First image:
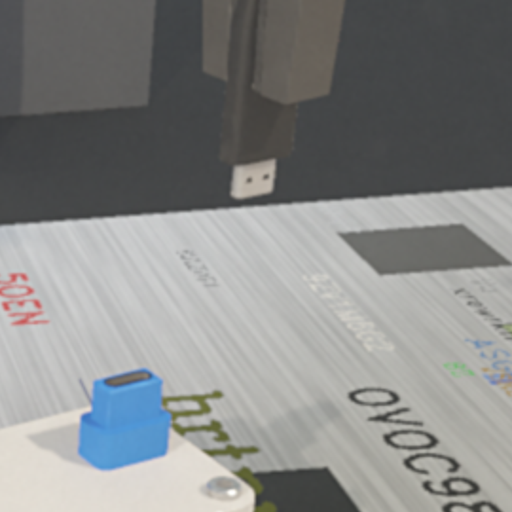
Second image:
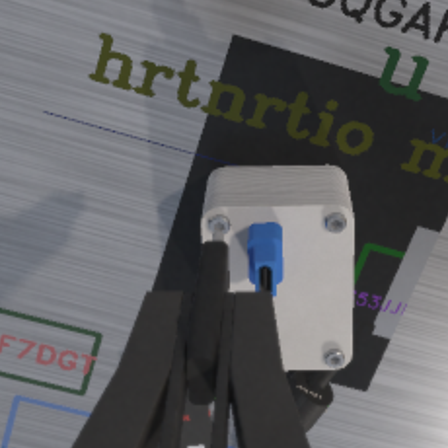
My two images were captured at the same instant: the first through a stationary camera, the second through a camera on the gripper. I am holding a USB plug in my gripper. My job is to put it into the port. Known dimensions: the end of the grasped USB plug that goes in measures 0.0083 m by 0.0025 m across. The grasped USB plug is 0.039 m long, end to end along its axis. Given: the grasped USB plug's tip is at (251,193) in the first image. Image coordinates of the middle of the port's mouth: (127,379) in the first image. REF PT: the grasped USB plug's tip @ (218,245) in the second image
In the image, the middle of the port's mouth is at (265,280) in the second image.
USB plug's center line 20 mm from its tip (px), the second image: (210,306)
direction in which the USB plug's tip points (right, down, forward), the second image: [0.01, -0.34, 0.94]
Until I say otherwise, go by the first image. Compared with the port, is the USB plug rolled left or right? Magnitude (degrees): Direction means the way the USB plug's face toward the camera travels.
1.3 degrees left
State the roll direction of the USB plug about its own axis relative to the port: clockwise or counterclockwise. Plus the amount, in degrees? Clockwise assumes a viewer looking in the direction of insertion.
1.3 degrees clockwise
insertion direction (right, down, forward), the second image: [0.00, -0.34, 0.94]
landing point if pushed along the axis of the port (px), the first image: (237,325)
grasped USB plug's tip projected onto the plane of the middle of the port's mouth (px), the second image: (226,181)
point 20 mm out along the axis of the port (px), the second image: (264,332)
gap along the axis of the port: 27.3 mm
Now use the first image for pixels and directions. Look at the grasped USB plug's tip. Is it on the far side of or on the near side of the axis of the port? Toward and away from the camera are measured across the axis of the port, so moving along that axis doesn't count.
far side
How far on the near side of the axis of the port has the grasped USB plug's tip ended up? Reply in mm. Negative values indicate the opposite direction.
-26.1
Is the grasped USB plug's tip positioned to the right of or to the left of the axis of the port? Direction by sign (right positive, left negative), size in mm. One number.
19.0
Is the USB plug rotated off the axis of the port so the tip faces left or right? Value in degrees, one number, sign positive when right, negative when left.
0.4
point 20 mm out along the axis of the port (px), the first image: (135,279)
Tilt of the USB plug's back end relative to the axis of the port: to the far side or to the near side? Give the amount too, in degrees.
0.4 degrees to the far side
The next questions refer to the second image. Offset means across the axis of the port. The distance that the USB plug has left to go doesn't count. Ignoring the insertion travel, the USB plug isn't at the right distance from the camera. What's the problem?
It's too close to the camera.
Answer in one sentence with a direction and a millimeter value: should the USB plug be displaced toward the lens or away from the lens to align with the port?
It should be displaced 30.0 mm away from the lens.
